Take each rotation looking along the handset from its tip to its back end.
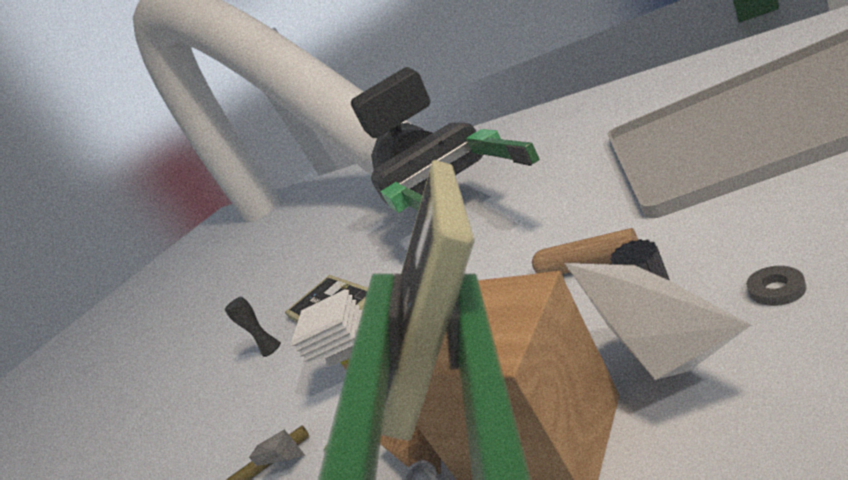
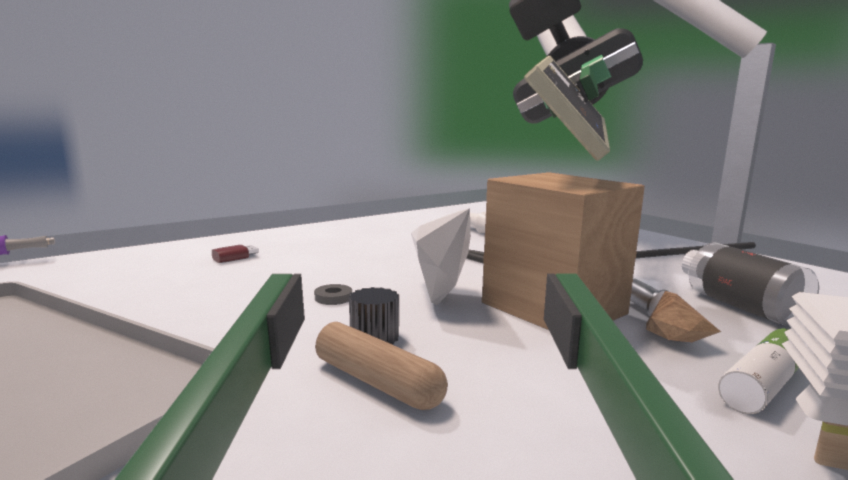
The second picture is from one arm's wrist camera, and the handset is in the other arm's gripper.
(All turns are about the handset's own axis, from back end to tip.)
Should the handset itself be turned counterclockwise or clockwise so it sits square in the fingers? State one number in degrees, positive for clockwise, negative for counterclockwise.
15
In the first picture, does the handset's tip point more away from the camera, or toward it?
Away
